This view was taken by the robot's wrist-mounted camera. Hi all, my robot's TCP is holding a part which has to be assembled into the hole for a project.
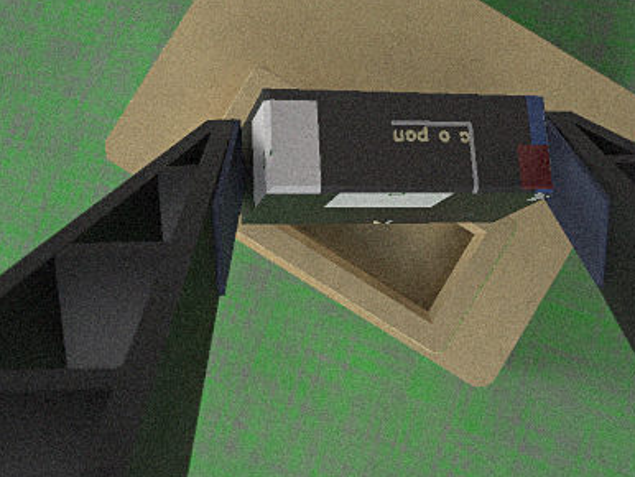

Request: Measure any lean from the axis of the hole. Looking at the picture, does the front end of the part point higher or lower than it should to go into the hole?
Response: lower

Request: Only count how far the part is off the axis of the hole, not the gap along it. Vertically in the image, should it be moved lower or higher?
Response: Lower

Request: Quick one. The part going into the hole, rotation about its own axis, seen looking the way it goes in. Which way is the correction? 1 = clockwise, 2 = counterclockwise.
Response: 1

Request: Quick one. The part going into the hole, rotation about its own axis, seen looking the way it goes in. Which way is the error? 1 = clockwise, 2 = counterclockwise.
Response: 2

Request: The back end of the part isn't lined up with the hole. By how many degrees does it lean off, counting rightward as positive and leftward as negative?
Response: +14°

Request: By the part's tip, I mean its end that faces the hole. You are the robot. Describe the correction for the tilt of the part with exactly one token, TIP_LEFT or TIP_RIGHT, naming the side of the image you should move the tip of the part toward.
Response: TIP_RIGHT

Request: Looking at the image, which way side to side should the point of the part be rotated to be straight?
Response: Right

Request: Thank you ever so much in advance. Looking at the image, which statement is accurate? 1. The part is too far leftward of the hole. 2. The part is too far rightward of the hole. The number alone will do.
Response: 2
